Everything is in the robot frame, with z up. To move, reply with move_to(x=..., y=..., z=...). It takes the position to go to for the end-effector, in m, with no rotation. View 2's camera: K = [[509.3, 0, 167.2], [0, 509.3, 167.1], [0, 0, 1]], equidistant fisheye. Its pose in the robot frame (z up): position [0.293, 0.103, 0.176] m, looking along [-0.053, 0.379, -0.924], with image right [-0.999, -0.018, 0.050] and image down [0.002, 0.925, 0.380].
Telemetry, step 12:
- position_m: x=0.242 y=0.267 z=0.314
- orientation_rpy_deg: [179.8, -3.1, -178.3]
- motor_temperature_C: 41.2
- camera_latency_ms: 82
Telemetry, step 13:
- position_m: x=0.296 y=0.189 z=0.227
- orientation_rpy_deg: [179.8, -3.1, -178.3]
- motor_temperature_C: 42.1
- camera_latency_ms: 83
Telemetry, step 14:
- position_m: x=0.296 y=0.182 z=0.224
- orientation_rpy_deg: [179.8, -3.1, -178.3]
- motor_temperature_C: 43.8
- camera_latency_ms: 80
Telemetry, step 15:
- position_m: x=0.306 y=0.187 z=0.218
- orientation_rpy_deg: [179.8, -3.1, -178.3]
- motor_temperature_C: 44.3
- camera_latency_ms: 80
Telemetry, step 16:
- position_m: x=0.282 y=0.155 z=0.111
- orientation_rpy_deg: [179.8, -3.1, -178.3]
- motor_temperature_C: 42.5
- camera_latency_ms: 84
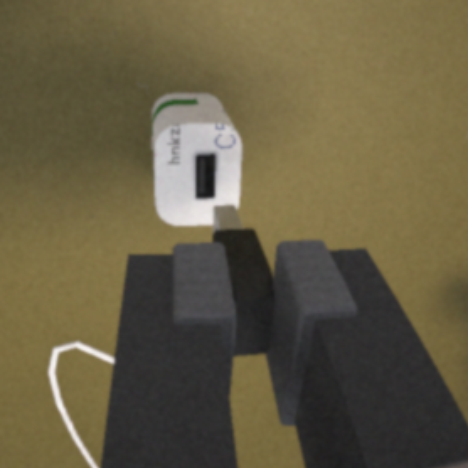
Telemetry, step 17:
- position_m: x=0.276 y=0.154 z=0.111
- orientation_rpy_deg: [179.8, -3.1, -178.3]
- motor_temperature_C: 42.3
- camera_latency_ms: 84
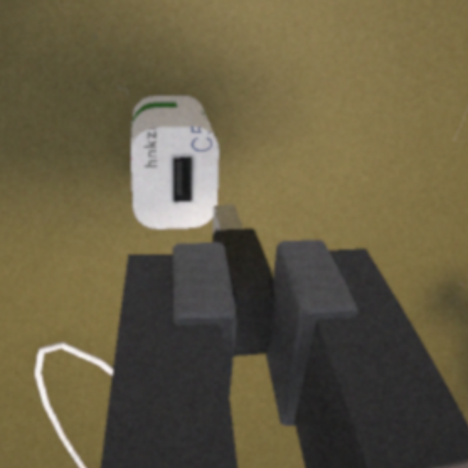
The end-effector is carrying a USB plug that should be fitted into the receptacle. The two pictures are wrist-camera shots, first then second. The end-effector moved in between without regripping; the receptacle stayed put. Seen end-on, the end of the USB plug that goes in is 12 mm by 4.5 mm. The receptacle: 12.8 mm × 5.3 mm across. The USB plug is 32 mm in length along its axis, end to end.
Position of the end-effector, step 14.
x=0.296 y=0.182 z=0.224
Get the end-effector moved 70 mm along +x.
move_to(x=0.346, y=0.154, z=0.111)
